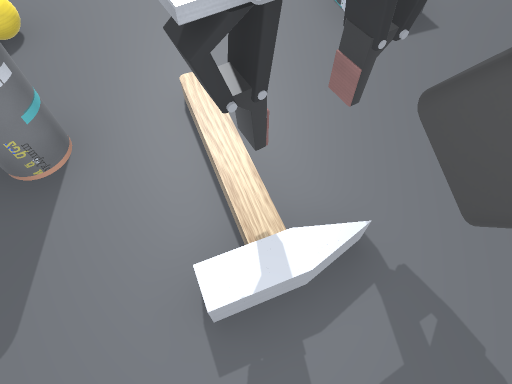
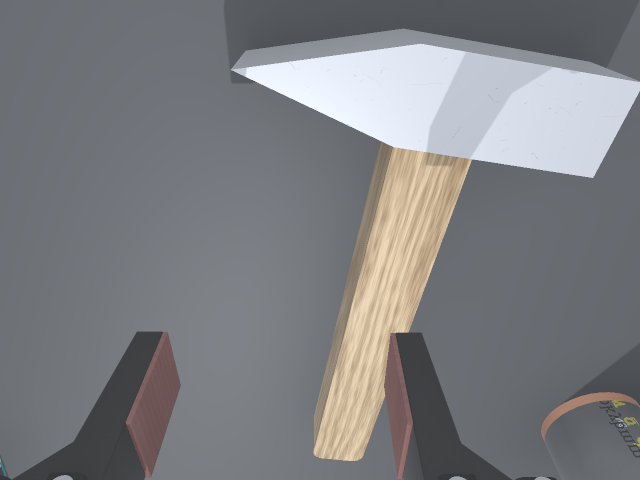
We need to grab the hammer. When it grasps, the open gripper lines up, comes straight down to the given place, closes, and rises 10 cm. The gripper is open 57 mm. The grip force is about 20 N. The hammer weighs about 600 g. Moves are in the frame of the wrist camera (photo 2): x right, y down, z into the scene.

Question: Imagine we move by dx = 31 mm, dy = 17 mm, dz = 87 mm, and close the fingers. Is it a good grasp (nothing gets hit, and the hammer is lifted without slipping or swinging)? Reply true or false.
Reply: false
